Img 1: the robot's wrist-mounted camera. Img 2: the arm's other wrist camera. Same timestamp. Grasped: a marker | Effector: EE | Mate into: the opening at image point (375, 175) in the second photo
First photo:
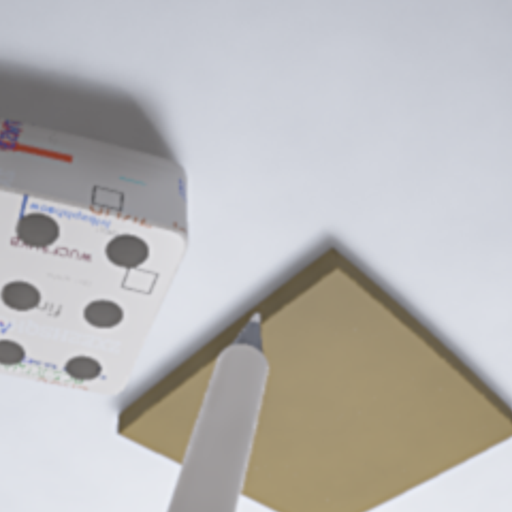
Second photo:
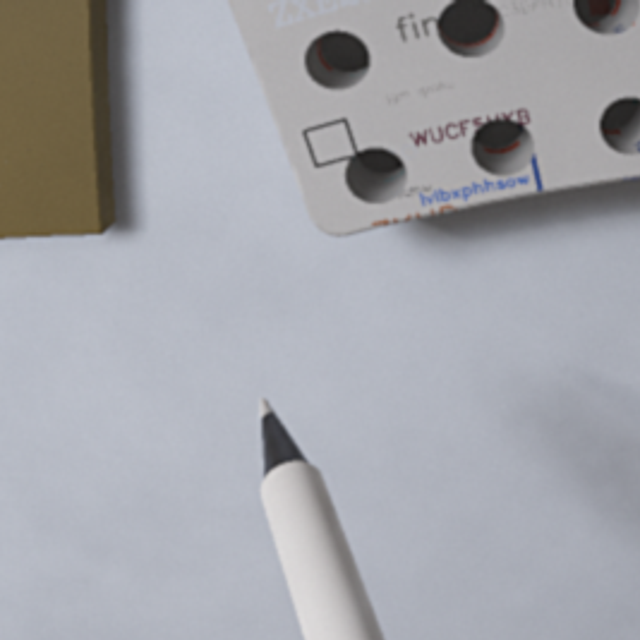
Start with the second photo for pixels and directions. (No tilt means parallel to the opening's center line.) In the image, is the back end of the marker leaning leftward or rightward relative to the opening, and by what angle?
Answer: Rightward, 21°
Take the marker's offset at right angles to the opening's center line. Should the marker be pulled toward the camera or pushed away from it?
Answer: pulled
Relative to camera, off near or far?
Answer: Far
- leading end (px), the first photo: (257, 315)
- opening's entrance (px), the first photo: (127, 251)
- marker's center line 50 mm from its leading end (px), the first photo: (226, 425)
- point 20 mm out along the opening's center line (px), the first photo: (124, 294)
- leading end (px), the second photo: (262, 399)
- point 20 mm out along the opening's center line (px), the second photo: (369, 200)
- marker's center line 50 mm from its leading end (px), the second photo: (324, 581)
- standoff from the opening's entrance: 45.5 mm
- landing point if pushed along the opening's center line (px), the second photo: (294, 306)
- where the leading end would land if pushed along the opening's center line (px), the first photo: (245, 210)
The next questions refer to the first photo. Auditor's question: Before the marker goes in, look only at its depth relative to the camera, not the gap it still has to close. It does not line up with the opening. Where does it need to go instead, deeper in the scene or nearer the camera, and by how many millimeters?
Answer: Deeper in the scene, 15.0 mm
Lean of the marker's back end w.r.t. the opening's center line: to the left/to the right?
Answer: left
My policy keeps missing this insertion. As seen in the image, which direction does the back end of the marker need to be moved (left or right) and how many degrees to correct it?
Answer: Right, 12 degrees
